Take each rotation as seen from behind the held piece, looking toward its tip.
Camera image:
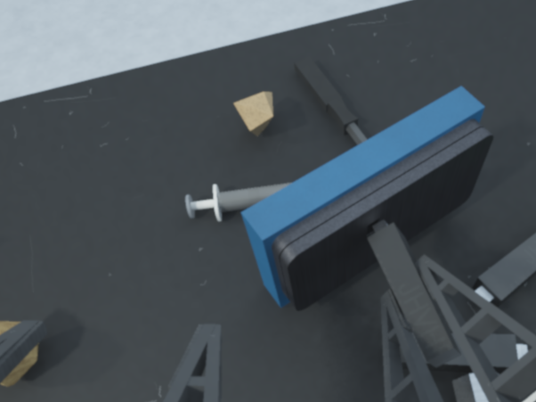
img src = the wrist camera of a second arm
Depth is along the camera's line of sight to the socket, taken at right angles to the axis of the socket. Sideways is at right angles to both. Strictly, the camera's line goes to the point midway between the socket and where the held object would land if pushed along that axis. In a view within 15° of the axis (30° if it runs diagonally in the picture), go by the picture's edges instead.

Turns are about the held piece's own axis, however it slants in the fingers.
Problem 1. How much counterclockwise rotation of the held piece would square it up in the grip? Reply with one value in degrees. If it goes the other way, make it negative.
+13
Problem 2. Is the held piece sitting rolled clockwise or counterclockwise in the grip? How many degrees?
13 degrees clockwise
